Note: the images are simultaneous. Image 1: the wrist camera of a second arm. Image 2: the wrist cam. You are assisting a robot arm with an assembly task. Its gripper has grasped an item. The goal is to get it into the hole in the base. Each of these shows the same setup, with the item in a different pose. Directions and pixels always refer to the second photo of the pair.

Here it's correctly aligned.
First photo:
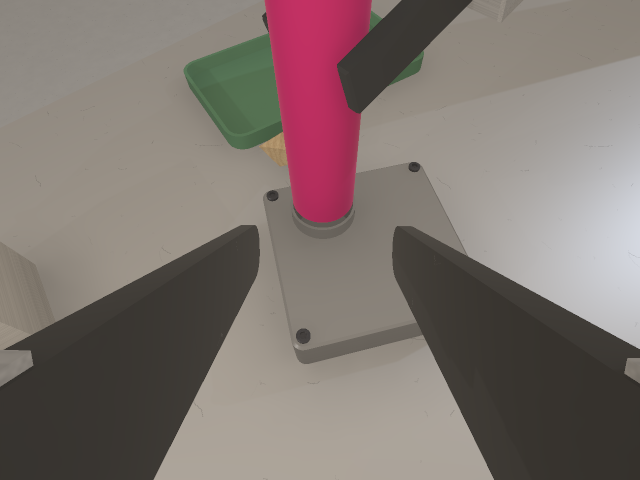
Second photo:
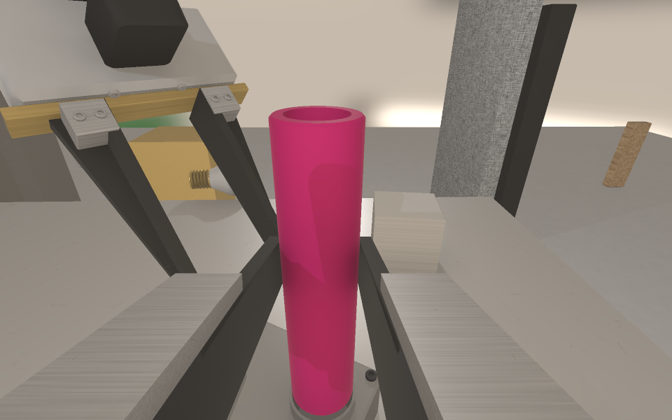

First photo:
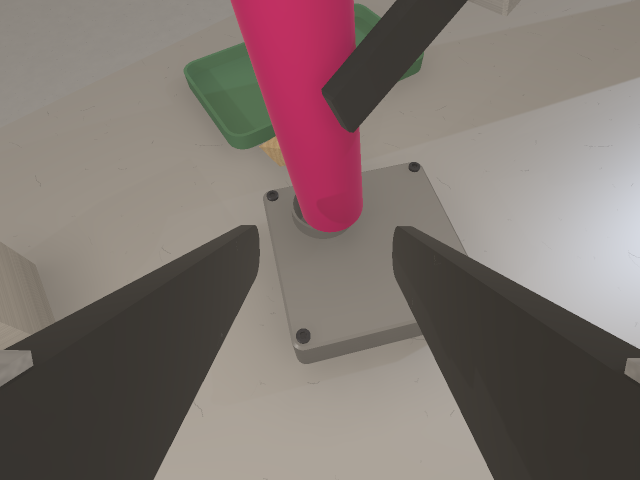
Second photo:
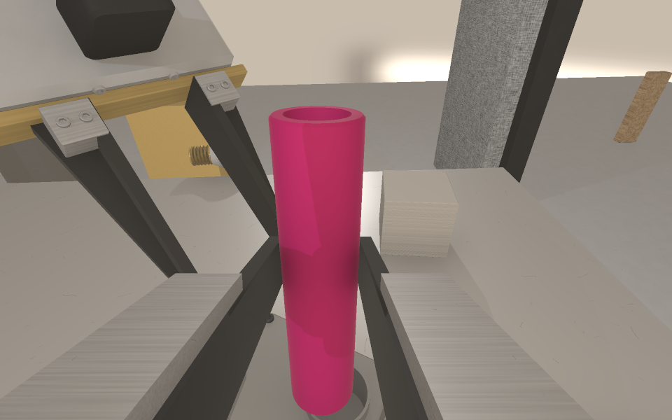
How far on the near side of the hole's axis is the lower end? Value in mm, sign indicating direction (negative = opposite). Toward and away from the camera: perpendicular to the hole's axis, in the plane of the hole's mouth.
-1.0

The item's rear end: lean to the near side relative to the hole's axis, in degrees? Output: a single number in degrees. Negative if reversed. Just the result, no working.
-7.1
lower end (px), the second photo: [322, 384]
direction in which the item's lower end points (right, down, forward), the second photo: [-0.01, 0.89, 0.46]

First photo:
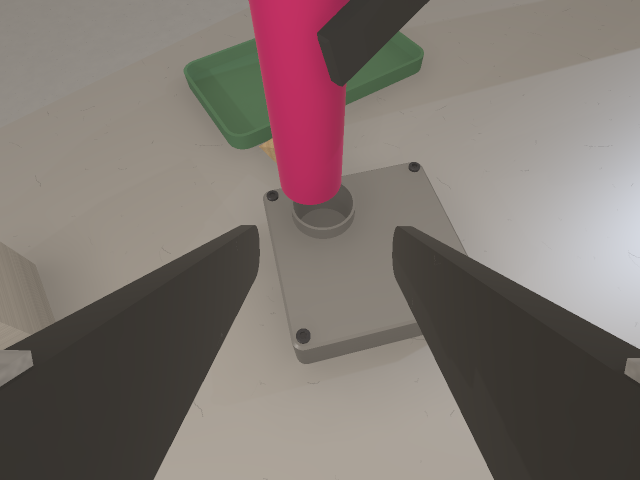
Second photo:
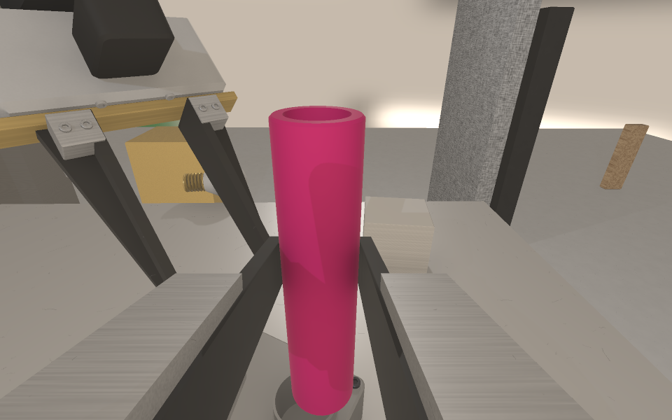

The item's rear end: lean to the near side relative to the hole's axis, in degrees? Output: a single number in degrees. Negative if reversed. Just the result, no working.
0.0
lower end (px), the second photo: [322, 384]
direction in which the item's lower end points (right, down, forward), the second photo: [-0.01, 0.89, 0.46]

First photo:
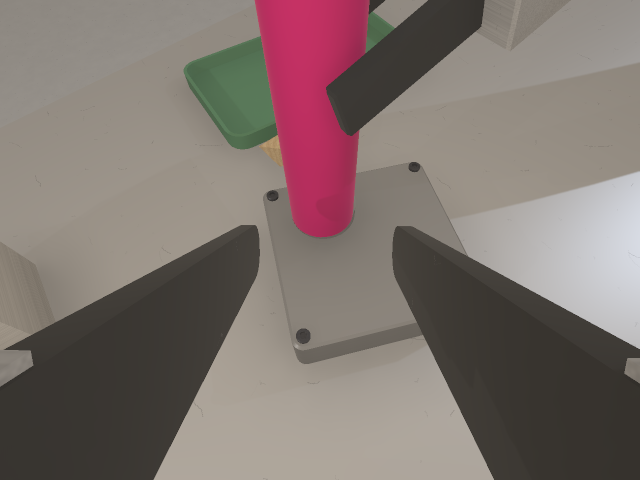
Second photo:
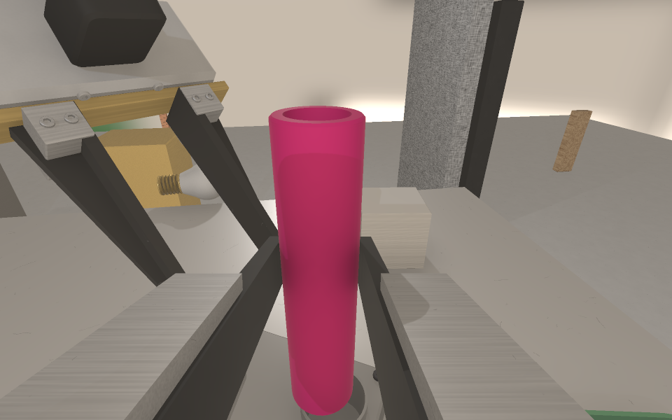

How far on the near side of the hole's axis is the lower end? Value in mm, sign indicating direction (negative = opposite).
-4.5

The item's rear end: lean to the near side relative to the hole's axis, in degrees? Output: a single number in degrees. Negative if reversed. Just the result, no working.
-0.5
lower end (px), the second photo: [322, 384]
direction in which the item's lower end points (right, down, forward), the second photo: [-0.01, 0.89, 0.46]

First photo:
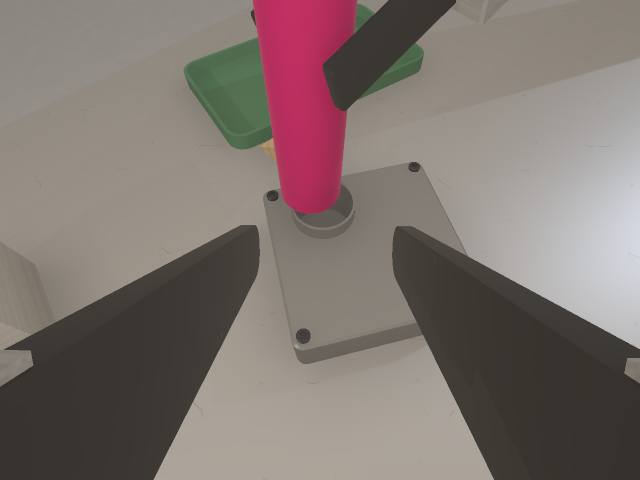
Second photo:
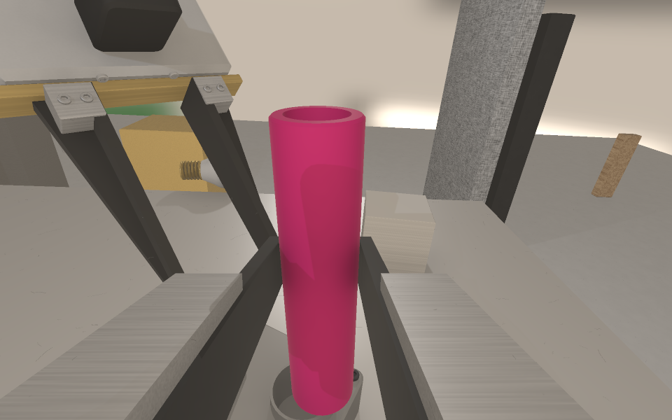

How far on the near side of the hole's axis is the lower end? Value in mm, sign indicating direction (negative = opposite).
-0.1

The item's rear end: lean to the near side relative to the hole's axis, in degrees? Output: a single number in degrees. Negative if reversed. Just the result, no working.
-0.5
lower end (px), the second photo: [322, 384]
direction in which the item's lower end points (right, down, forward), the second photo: [-0.01, 0.89, 0.46]

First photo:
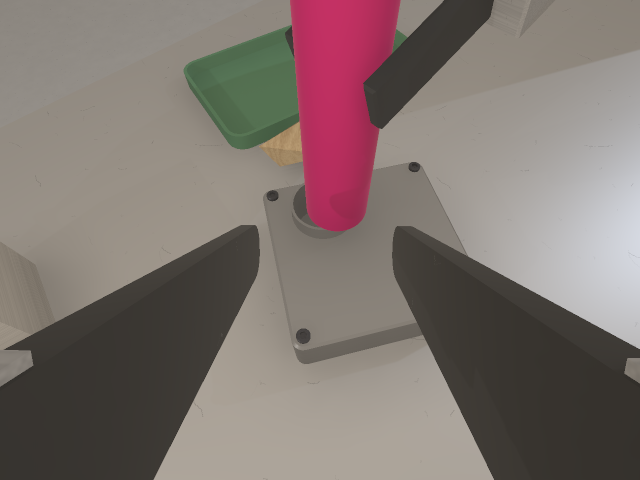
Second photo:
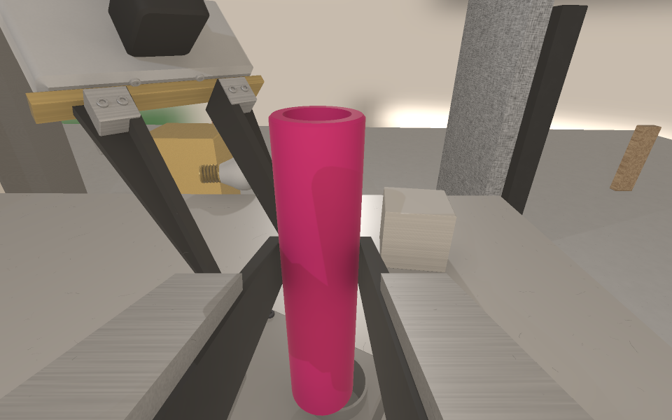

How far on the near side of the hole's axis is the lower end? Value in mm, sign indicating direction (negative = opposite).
3.3

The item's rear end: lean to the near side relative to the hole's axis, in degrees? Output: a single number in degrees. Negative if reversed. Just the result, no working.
0.0
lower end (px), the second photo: [322, 384]
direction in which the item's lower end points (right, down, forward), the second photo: [-0.01, 0.89, 0.46]
